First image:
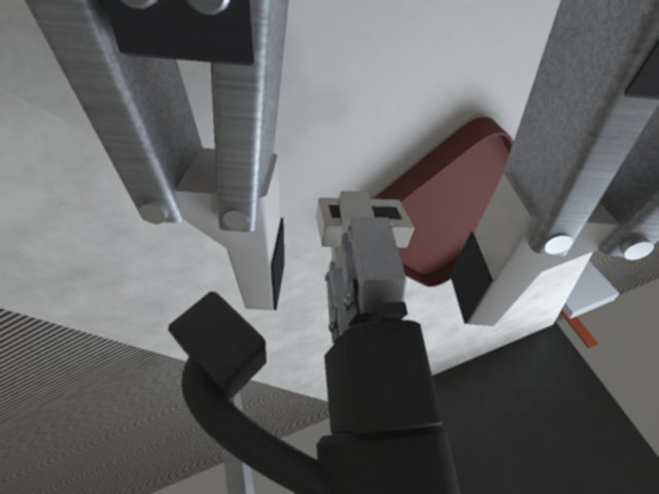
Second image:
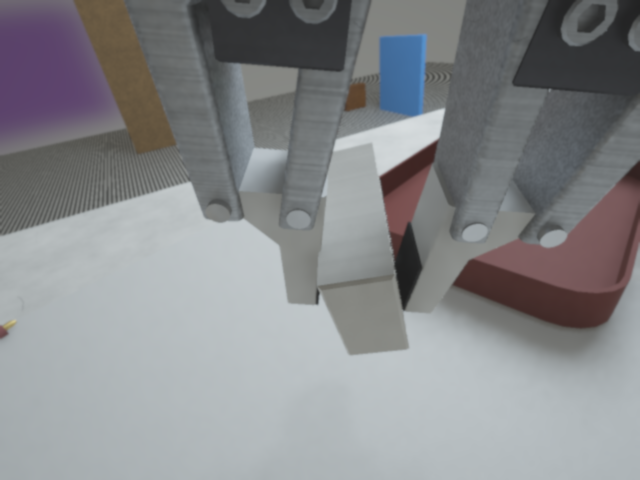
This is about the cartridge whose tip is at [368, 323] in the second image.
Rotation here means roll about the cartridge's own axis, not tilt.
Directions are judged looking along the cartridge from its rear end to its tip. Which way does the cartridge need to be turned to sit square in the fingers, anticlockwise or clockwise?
anticlockwise
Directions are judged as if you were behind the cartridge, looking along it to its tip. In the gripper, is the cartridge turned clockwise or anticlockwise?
clockwise
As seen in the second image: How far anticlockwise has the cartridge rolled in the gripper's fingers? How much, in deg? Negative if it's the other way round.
20
